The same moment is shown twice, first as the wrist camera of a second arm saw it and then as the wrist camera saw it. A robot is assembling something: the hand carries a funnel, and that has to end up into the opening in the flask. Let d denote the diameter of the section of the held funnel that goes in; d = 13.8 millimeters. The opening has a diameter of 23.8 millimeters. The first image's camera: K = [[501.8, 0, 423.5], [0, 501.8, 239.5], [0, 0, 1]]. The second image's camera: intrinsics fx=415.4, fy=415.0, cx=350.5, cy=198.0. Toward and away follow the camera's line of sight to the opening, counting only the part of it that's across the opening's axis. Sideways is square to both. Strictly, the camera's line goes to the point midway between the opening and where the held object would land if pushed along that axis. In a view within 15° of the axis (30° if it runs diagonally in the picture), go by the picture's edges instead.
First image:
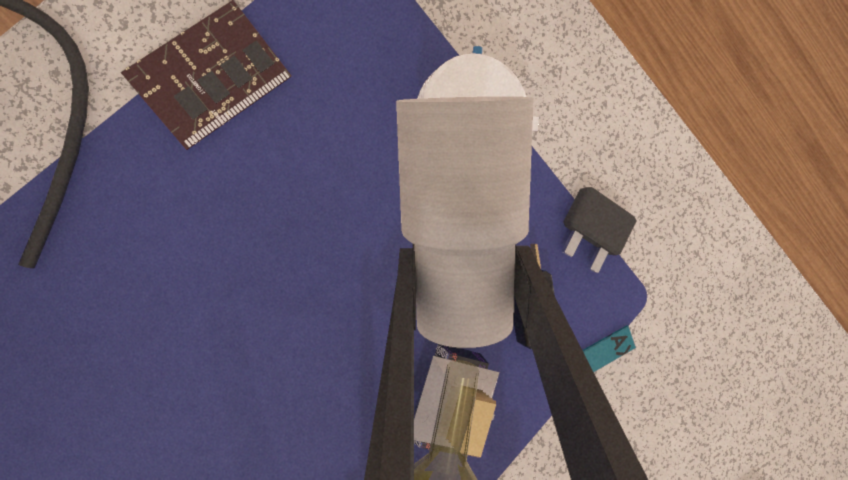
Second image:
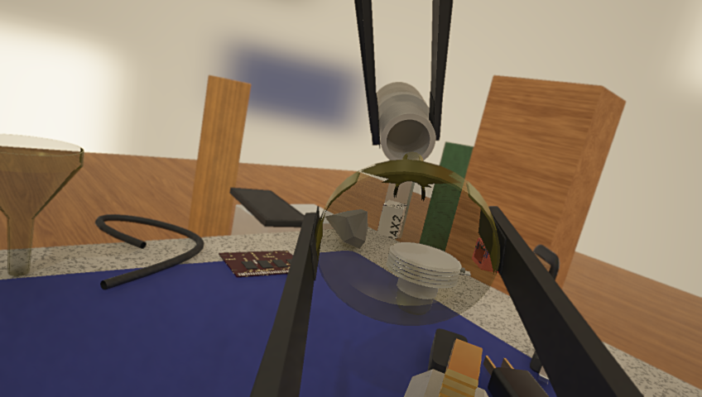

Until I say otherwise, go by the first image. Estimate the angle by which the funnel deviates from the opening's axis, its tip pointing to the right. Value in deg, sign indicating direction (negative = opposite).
9

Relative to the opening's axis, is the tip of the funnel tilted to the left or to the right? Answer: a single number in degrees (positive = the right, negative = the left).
9

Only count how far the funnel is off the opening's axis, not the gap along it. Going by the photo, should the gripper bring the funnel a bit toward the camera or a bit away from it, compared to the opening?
A bit toward the camera, 5 mm.

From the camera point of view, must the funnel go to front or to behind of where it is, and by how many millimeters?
To front, 5 mm

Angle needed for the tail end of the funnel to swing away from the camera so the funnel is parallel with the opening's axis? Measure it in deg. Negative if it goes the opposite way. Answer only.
1

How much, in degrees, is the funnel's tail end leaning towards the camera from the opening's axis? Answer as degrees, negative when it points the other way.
1
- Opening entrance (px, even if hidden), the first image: (464, 323)
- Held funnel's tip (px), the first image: (463, 368)
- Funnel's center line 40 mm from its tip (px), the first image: (446, 465)
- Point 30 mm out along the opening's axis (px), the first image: (464, 404)
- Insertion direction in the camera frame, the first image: [-0.03, -0.95, -0.30]
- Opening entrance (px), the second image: (408, 140)
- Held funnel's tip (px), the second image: (412, 162)
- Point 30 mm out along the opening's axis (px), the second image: (415, 160)
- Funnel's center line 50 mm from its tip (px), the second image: (408, 207)
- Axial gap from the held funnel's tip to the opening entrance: 19 mm
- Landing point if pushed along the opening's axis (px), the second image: (408, 149)
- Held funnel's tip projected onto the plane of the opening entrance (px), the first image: (462, 316)
